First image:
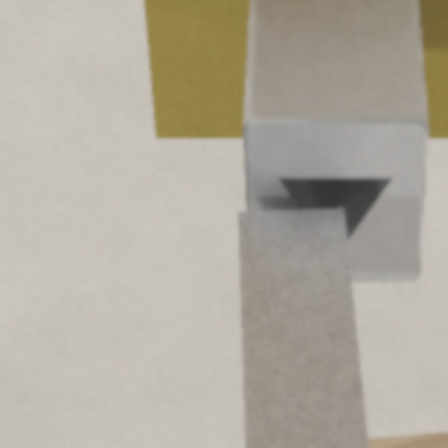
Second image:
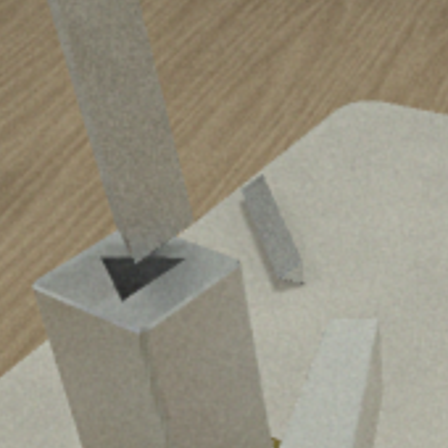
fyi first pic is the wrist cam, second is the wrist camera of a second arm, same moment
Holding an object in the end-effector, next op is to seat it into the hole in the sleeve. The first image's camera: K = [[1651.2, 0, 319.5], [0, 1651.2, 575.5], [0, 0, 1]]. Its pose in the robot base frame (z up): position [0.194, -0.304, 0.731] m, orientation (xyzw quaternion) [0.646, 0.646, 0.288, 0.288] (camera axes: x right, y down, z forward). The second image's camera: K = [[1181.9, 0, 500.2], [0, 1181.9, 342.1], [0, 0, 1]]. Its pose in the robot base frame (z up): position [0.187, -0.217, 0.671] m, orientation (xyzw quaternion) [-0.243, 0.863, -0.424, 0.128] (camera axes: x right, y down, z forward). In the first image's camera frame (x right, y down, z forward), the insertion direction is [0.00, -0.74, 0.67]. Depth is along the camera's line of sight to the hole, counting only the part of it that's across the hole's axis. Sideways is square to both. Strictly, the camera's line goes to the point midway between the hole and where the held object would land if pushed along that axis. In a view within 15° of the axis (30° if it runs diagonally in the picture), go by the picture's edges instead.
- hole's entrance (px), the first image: [335, 206]
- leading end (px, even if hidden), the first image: [291, 232]
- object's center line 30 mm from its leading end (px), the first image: [303, 421]
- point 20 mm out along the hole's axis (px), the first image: [336, 325]
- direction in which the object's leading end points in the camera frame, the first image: [-0.05, -0.74, 0.67]
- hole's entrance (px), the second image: [136, 271]
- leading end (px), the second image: [149, 239]
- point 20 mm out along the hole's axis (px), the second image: [104, 138]
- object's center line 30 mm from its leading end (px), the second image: [91, 34]
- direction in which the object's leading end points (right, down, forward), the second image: [0.04, 0.77, 0.64]
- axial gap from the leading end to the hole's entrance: 2.0 mm
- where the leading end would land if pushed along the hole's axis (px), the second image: [152, 251]
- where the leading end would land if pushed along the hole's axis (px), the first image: [291, 221]
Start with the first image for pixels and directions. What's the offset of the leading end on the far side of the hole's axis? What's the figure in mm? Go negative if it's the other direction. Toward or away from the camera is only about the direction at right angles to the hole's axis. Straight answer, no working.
2.0
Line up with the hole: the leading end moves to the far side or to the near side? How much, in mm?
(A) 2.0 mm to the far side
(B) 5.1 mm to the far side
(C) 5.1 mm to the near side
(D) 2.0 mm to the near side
D
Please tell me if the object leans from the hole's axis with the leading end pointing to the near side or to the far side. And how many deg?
0 degrees
